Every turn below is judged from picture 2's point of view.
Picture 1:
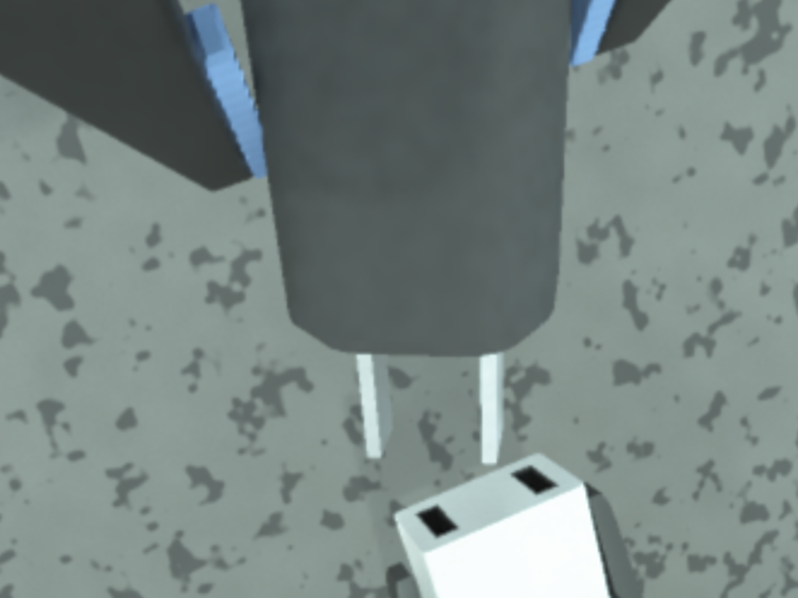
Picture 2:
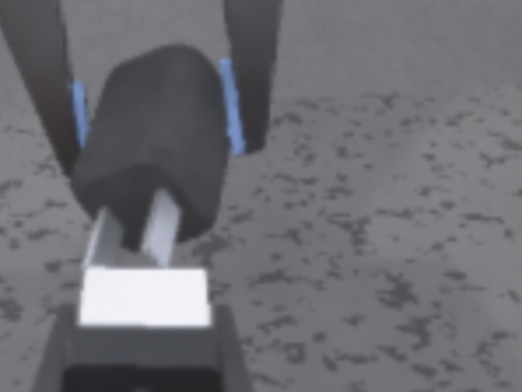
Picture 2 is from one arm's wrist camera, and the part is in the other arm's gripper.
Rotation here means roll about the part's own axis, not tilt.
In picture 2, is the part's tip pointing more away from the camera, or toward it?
toward
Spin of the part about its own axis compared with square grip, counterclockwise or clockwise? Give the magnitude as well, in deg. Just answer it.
22° counterclockwise
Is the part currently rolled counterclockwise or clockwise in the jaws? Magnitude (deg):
22° counterclockwise
